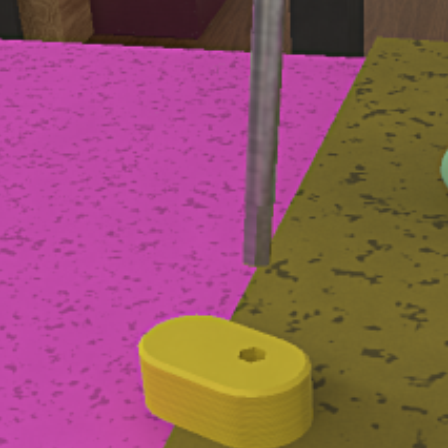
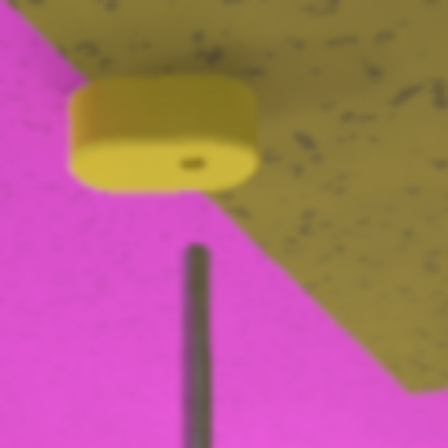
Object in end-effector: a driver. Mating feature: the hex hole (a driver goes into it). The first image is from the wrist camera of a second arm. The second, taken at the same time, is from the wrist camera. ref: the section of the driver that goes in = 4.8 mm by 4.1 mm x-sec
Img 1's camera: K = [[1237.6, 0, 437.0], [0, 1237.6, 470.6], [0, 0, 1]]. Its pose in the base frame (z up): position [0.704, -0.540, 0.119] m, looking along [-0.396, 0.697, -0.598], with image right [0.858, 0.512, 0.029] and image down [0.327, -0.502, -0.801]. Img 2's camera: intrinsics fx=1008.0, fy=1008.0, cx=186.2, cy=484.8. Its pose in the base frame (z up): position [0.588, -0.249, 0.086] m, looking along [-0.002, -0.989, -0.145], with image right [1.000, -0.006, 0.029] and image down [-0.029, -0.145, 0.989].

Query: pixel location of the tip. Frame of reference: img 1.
[256, 263]
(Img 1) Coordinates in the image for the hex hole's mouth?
[252, 354]
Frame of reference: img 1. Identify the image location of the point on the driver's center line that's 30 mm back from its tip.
[266, 69]
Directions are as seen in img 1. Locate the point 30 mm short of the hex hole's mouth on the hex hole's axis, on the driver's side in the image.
[240, 184]
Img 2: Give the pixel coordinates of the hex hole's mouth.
[193, 164]
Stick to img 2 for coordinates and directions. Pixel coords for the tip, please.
[195, 249]
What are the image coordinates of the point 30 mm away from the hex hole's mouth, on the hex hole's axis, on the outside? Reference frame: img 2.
[199, 343]
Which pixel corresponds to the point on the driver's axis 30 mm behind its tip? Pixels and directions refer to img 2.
[196, 424]
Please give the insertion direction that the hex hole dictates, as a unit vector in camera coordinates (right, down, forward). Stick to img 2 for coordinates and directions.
[-0.03, -0.99, 0.15]
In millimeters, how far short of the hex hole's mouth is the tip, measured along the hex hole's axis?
15.5 mm
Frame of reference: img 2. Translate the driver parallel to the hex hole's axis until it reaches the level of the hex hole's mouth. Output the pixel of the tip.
[192, 156]
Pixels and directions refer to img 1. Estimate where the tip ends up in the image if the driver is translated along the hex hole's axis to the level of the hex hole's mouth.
[261, 347]
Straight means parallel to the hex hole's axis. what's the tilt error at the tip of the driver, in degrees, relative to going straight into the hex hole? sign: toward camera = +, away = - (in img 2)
-12°
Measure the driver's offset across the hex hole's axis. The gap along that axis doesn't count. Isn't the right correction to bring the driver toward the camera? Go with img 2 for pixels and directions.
No
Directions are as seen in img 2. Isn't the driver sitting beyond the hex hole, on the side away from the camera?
No
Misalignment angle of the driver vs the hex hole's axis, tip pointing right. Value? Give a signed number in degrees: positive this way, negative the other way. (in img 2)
1
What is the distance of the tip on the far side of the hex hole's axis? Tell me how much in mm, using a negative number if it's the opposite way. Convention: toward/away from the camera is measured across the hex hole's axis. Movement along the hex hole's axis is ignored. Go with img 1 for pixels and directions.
2.1
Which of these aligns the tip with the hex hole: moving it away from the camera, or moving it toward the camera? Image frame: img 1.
Toward
